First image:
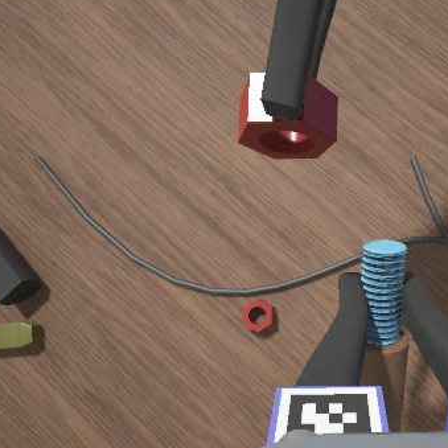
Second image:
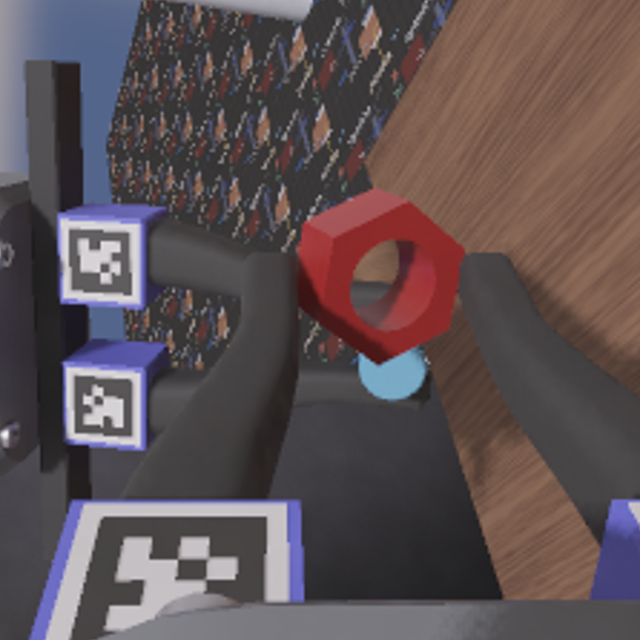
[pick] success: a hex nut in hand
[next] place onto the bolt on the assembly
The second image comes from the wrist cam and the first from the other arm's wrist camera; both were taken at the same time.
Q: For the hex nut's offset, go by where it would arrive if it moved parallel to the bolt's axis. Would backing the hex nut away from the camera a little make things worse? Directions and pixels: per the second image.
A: No
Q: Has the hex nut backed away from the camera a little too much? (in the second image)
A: No
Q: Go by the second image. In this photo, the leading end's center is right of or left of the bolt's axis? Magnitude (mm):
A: left, 3.6 mm
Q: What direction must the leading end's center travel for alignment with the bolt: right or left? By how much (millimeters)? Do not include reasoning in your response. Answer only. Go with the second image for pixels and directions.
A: right, 3.6 mm
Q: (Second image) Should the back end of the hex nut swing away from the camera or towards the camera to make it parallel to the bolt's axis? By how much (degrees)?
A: towards, 5°
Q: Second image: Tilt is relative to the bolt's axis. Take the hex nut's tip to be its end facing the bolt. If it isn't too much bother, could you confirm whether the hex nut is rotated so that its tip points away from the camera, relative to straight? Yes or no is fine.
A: No
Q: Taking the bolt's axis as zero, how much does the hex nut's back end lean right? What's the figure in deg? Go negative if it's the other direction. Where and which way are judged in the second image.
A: 25
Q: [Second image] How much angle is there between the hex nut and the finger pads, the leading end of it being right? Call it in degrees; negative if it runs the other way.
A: -20
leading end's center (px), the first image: (286, 143)
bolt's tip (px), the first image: (384, 245)
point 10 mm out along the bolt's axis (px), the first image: (387, 207)
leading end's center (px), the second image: (359, 265)
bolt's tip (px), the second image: (392, 369)
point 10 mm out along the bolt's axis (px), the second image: (395, 390)
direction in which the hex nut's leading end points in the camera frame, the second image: [-0.36, -0.27, 0.89]
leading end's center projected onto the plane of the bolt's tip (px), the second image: (358, 232)
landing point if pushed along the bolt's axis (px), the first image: (289, 252)
